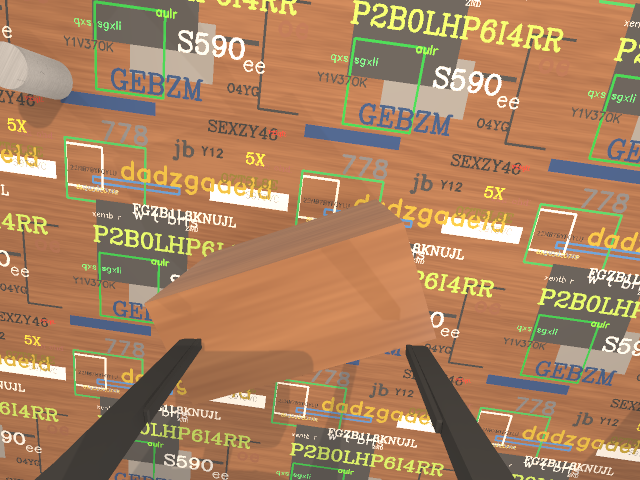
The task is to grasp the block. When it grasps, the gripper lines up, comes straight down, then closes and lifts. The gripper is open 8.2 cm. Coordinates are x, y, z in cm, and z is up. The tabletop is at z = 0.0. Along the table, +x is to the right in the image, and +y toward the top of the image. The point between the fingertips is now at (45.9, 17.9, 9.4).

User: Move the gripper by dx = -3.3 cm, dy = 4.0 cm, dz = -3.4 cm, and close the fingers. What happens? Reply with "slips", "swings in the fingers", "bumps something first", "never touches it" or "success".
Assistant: bumps something first
